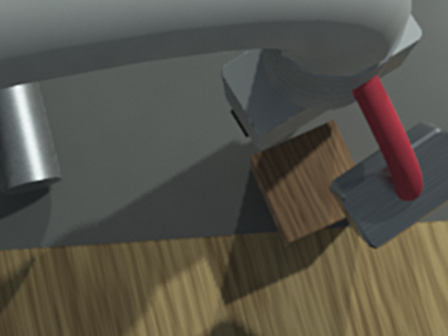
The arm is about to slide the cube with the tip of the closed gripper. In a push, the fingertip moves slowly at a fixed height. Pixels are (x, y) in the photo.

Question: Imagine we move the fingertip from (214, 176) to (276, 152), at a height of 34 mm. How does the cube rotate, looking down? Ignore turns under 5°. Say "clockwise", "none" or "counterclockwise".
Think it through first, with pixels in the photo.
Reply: In the photo, it goes mostly right.
The center of mass is at (308, 184).
The push's line passes above the center of mass.
Pushing right, above the center of mass, turns it clockwise.
Answer: clockwise
